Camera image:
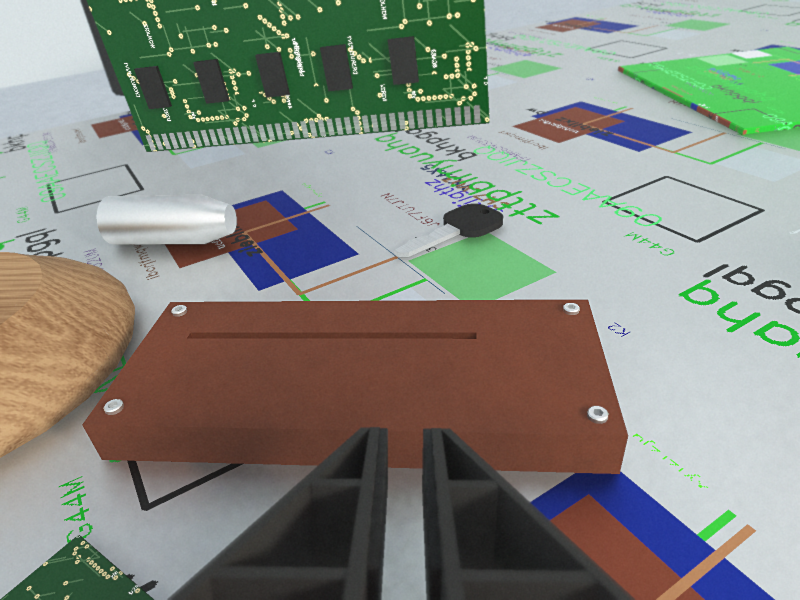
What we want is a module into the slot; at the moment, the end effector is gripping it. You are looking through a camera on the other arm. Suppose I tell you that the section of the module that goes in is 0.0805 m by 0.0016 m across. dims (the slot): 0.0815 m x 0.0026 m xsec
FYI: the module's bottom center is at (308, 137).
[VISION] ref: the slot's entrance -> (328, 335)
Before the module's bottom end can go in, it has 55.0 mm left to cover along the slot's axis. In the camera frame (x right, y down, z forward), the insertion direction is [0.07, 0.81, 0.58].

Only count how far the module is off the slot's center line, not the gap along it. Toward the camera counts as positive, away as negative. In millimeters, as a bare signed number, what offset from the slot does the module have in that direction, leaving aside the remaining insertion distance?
-1
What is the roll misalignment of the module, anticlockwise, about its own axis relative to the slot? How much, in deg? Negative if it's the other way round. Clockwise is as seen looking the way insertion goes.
-3
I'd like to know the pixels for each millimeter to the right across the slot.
3.6
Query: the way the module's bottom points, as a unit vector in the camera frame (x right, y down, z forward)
[0.13, 0.81, 0.57]
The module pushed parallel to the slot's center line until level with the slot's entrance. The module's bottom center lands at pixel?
(340, 330)
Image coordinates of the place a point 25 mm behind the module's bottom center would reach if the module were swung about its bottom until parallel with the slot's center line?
(288, 14)
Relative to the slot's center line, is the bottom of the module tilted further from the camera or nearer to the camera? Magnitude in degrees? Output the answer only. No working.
Nearer, 1°
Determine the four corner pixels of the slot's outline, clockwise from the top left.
(193, 332), (473, 332), (473, 338), (189, 338)
